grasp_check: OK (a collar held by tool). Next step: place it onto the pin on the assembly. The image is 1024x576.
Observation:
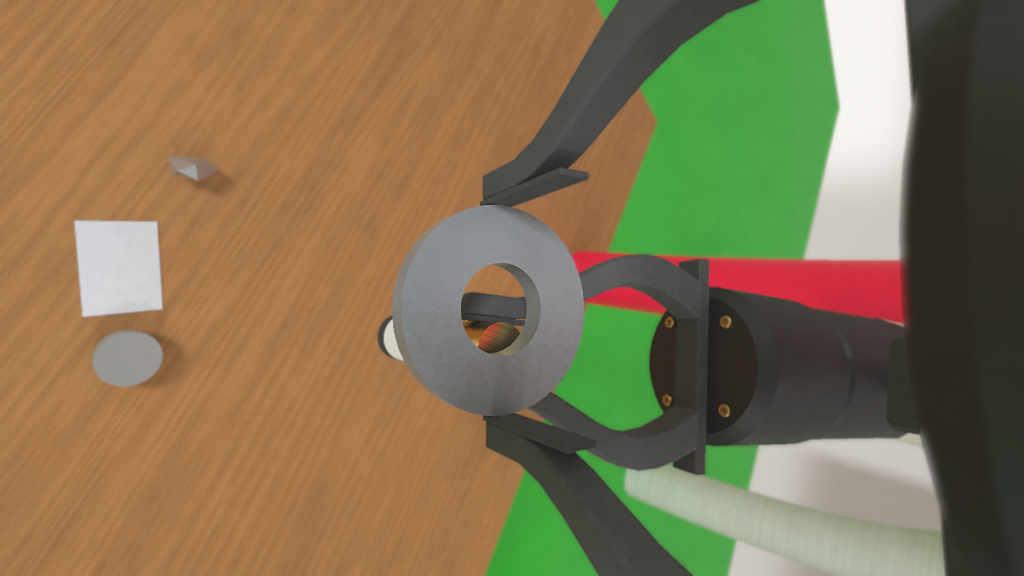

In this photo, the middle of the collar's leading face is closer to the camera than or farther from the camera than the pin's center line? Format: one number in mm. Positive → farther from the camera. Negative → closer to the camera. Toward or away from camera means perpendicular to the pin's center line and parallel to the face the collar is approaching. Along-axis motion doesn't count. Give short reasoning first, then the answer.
Leading end at (489, 308), pin at (501, 348)
Gap along the axis ≈ 3.6 mm
Pushed straight on, it lands at (483, 309)
Its miss has a component of 20.2 px closer to the camera
Scale that way ≈ 2.9 px/mm
Offset = 20.2 / 2.9 = 7.0 mm
So: -7.0
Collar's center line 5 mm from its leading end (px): (498, 308)
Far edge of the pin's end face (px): (524, 349)
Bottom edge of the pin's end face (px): (500, 375)
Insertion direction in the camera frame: [-0.52, 0.06, 0.85]
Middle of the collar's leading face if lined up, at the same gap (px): (507, 349)
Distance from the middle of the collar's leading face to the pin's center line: 13.5 mm
